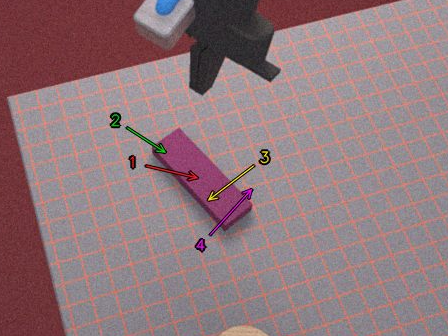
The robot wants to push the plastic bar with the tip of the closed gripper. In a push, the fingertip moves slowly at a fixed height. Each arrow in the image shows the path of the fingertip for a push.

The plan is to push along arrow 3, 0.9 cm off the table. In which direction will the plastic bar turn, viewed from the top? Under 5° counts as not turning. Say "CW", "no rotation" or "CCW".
CW

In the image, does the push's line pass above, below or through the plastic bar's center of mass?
Below it

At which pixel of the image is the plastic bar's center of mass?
(201, 178)
